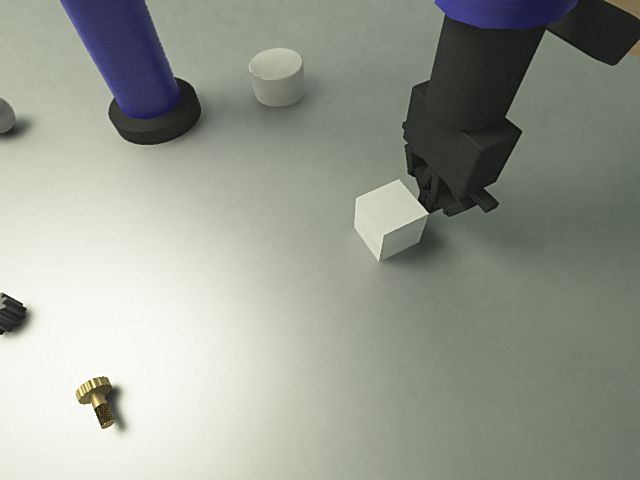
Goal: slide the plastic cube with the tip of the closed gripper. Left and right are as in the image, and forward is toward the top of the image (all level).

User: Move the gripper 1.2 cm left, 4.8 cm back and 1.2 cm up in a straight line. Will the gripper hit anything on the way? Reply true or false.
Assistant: true
